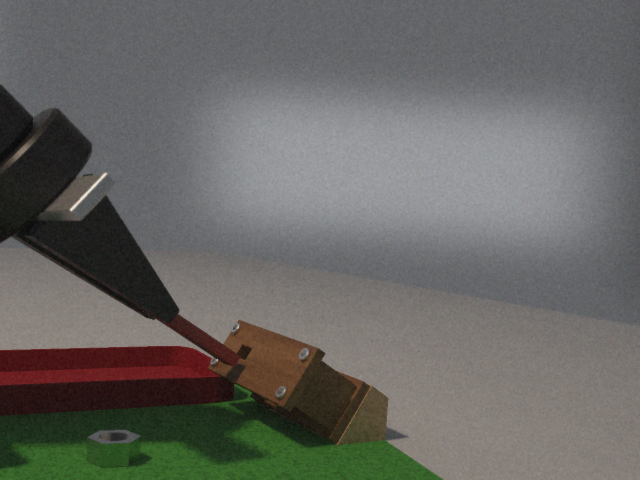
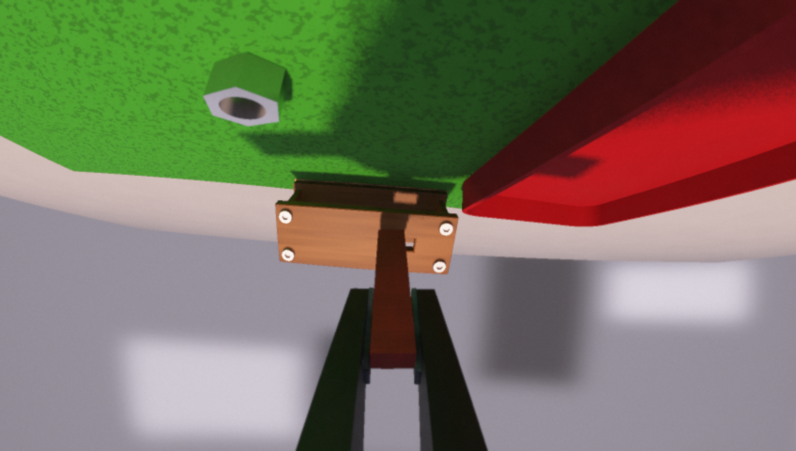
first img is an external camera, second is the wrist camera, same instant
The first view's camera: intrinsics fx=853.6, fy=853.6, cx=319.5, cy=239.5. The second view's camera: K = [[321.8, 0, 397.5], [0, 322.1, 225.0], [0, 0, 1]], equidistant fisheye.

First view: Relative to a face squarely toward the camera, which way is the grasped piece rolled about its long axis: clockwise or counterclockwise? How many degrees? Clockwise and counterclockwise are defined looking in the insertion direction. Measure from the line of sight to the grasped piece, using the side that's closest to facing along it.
8.7° counterclockwise

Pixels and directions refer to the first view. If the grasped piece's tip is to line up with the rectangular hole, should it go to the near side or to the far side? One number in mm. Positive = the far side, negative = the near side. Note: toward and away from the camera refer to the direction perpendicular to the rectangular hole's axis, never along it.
6.2

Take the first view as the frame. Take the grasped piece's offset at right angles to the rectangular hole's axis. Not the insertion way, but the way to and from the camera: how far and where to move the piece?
6.2 mm farther from the camera
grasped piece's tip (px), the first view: [232, 360]
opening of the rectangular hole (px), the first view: [243, 351]
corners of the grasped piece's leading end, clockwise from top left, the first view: [230, 353], [240, 356], [234, 366], [224, 363]
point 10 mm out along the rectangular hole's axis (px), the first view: [229, 342]
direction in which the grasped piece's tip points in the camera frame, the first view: [0.69, 0.56, 0.46]
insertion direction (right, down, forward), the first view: [0.68, 0.57, 0.46]
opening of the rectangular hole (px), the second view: [401, 244]
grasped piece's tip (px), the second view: [391, 235]
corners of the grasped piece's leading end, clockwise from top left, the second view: [378, 229], [404, 229], [404, 242], [378, 242]
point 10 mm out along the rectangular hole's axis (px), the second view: [402, 255]
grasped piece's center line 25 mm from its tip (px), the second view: [391, 265]
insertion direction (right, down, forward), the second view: [-0.02, -0.42, 0.91]
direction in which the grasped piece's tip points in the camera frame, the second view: [-0.02, -0.41, 0.91]
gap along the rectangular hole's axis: 5.7 mm
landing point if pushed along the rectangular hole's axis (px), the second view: [391, 230]
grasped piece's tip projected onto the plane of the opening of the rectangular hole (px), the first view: [240, 365]

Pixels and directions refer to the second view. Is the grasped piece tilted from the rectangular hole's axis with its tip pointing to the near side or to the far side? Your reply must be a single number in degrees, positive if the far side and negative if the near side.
0.6
